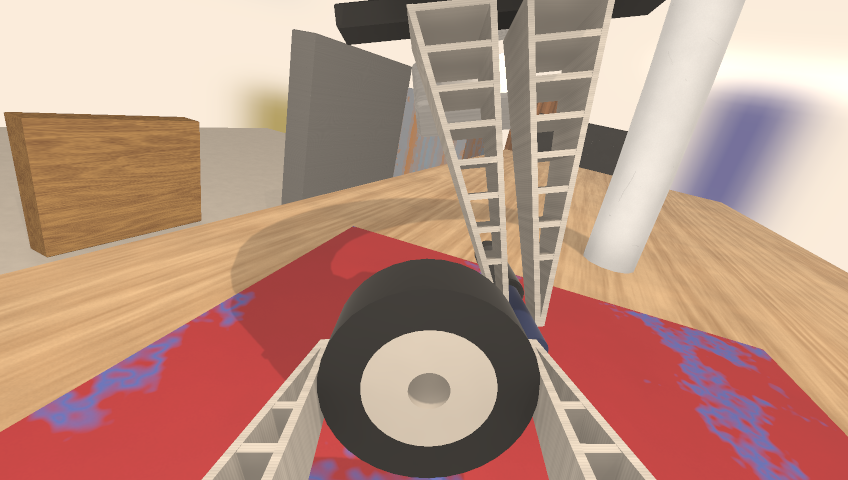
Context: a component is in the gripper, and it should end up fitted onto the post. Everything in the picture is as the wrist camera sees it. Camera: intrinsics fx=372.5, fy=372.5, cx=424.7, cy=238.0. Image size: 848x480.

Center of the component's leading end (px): (427, 343)
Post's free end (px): (534, 350)
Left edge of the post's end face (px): (520, 353)
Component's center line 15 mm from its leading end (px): (428, 383)
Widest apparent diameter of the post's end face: 29 px
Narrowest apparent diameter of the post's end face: 24 px
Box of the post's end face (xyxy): [520, 337, 548, 362]
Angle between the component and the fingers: 9°
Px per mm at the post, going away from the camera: 3.4
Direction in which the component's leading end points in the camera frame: [-0.02, -0.28, 0.96]
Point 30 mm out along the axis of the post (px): (580, 446)
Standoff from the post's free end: 1.7 mm
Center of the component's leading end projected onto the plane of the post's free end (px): (427, 340)
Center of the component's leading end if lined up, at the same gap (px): (536, 353)
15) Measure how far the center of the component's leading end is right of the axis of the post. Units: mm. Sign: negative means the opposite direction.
-25.6
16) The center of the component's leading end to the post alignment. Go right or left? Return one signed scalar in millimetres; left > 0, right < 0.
-25.6
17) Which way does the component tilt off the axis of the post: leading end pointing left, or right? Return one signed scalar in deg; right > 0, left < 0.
-1
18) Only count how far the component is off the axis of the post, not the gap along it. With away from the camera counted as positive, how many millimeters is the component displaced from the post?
-9.5 mm
